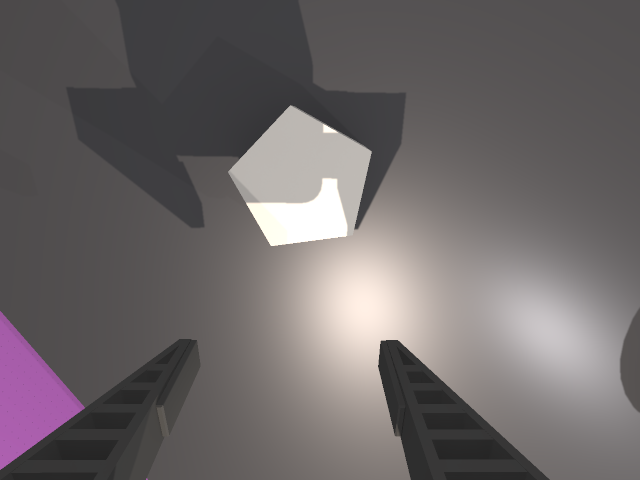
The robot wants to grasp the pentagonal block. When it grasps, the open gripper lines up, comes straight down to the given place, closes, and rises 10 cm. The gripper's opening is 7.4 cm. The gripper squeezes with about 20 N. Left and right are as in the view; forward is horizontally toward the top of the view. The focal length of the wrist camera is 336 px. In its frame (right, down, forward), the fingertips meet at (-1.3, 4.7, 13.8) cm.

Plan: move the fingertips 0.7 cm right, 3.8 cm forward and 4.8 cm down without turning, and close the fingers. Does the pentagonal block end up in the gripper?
Yes.

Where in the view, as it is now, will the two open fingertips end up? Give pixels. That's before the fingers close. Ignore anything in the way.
(234, 227) and (381, 228)

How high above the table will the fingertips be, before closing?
1.4 cm
